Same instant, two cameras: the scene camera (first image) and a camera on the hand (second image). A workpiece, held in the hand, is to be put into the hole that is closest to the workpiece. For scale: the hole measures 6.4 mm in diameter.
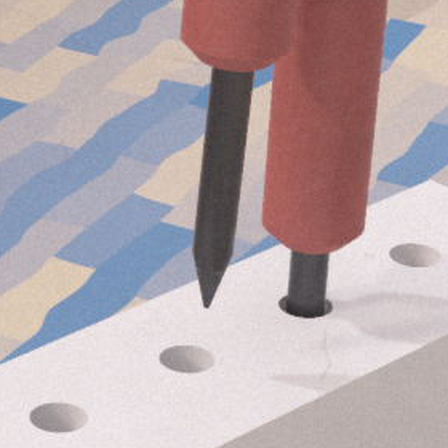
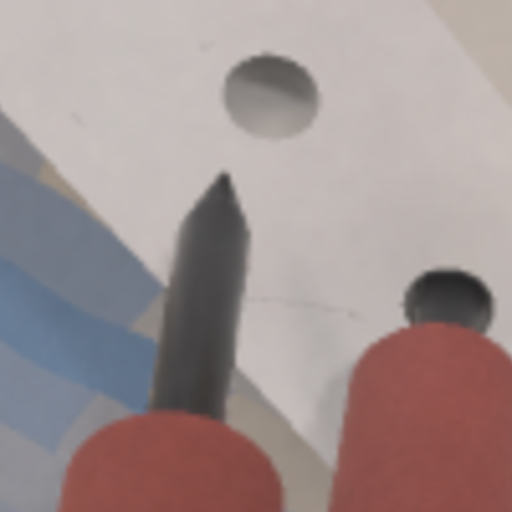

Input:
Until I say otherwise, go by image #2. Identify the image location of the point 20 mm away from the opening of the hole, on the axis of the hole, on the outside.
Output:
[230, 263]
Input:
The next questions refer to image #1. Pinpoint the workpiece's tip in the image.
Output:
[206, 307]
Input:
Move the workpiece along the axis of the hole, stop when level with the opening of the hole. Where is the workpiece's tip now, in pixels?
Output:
[202, 367]
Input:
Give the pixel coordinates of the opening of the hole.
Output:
[187, 359]
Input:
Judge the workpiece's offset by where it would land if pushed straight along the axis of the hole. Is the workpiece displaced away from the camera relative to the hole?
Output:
No
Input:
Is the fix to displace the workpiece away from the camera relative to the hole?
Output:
Yes
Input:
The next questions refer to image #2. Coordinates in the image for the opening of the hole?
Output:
[271, 97]
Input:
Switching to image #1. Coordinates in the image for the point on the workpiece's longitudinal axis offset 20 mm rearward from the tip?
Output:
[225, 138]
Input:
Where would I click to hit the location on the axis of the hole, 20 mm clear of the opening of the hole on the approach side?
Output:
[197, 199]
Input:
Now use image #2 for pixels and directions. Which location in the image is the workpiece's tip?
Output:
[224, 175]
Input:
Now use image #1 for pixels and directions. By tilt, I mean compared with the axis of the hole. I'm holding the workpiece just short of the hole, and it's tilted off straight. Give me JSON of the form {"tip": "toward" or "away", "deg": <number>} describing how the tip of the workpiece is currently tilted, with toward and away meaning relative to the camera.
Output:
{"tip": "toward", "deg": 3}
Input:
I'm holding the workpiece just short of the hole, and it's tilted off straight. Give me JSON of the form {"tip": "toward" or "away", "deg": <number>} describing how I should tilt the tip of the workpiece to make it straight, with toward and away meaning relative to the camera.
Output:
{"tip": "away", "deg": 3}
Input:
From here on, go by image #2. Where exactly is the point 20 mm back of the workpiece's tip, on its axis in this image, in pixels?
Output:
[193, 371]
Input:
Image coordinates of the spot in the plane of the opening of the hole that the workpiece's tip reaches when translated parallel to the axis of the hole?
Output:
[240, 114]
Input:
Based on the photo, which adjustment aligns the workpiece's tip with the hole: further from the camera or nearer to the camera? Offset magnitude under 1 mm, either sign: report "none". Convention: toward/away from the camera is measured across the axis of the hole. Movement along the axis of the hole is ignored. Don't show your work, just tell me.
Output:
nearer
